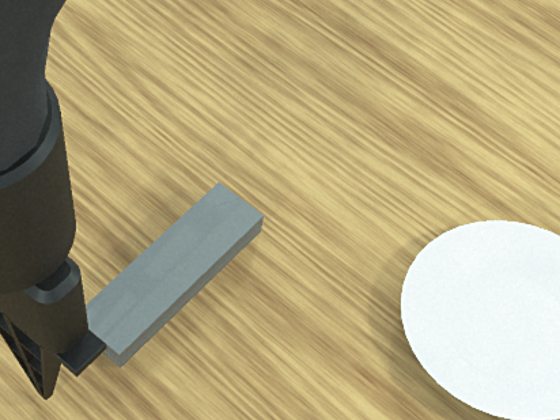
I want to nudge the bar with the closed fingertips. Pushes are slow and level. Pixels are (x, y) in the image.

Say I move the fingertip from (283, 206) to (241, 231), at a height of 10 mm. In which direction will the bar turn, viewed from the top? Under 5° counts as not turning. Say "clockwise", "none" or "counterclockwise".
none
